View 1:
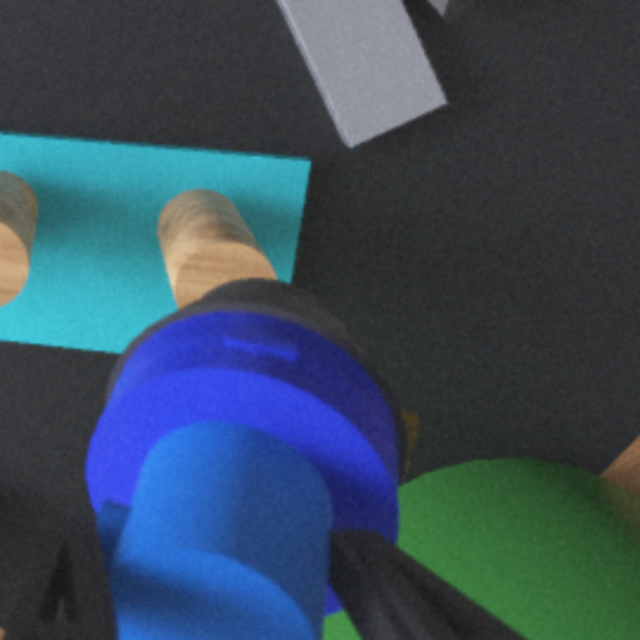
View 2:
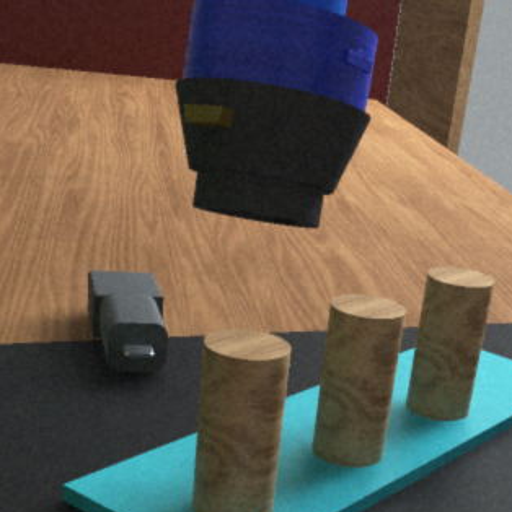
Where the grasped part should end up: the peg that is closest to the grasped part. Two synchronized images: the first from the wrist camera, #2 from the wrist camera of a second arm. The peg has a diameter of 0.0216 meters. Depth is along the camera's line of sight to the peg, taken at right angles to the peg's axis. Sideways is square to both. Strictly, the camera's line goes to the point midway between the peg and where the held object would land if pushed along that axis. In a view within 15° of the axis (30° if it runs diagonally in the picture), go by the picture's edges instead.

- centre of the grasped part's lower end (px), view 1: (263, 351)
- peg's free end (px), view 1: (225, 290)
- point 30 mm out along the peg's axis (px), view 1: (250, 347)
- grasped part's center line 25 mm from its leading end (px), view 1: (247, 428)
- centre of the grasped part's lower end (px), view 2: (255, 217)
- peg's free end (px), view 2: (247, 344)
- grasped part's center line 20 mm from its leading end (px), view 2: (269, 129)
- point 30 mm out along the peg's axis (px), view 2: (259, 224)
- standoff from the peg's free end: 31.9 mm
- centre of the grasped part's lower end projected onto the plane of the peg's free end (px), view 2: (243, 346)
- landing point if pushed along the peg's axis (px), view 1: (234, 289)

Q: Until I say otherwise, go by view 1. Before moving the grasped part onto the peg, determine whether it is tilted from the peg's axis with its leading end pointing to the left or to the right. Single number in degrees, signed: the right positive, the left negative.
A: +17

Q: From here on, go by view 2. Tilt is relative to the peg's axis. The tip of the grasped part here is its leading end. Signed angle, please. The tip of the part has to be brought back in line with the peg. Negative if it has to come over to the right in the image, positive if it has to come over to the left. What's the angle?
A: -4°
